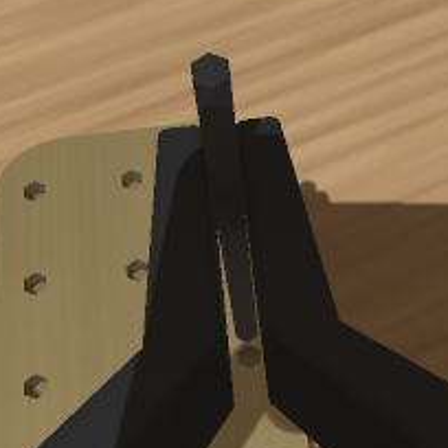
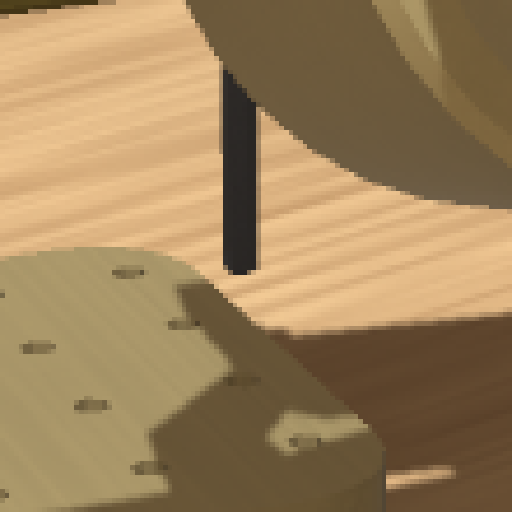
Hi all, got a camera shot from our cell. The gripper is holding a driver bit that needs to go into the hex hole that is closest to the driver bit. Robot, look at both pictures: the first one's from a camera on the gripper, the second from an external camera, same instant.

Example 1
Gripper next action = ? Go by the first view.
It's lined up and straight, so slide it straight in.
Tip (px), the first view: [246, 331]
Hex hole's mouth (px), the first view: [249, 356]
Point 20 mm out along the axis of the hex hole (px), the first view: [242, 310]
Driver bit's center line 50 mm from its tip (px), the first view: [221, 153]
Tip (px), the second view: [241, 269]
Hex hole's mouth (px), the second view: [241, 380]
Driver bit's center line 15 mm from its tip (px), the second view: [239, 123]
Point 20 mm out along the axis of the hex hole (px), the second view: [239, 189]
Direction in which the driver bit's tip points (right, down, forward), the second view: [0.02, 0.92, 0.39]
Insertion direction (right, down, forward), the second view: [0.02, 0.92, 0.39]
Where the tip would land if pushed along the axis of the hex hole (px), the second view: [242, 380]
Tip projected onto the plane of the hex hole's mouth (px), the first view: [250, 356]
